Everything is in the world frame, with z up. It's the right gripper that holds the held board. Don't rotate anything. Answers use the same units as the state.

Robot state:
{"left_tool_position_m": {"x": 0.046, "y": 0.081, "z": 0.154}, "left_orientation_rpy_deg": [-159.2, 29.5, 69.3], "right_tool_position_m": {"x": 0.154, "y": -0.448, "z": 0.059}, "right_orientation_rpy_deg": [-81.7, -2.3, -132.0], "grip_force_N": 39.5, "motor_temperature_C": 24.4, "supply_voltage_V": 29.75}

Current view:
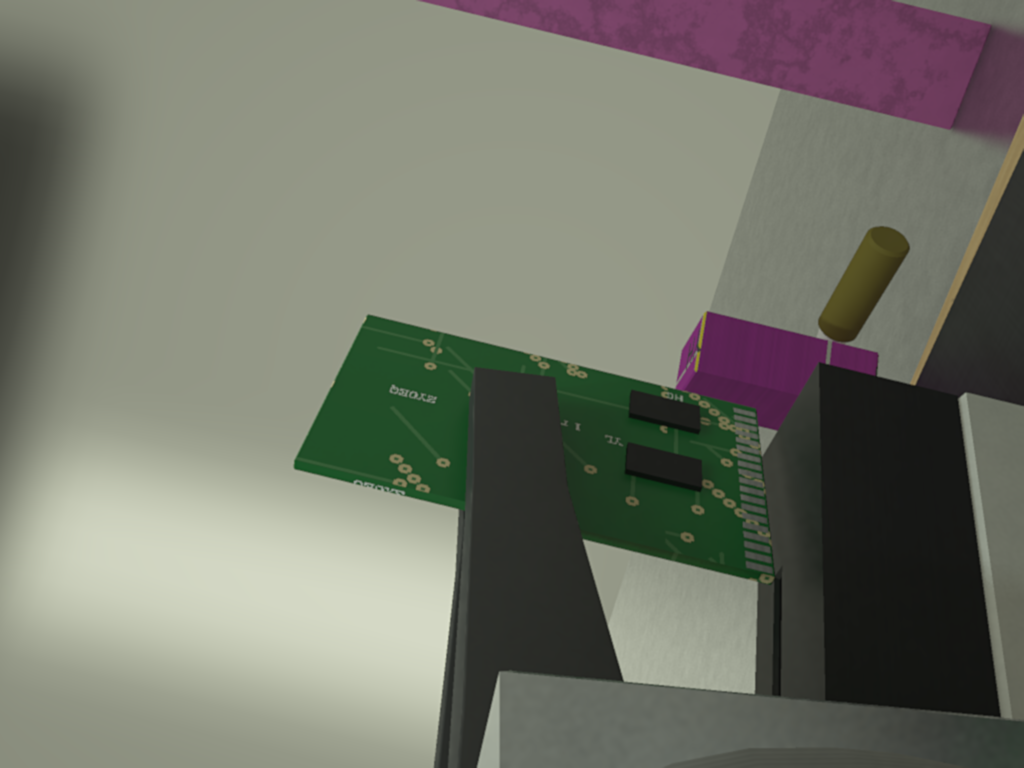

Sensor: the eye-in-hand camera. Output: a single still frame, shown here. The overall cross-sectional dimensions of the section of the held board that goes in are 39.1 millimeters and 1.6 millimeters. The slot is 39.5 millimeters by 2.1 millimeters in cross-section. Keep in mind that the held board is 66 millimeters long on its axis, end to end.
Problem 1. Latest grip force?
39.5 N
